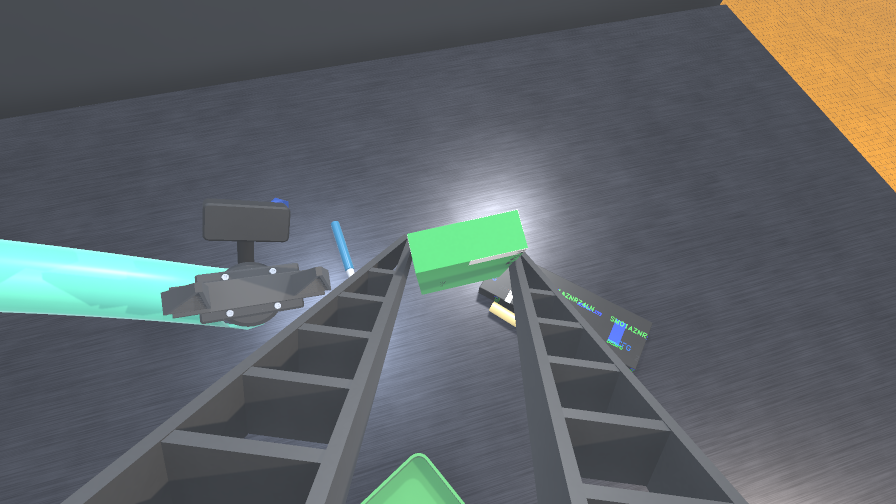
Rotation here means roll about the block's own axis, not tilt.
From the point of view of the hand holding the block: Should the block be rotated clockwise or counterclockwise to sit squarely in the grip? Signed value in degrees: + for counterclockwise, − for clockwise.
-20.6
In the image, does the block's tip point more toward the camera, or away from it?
Away
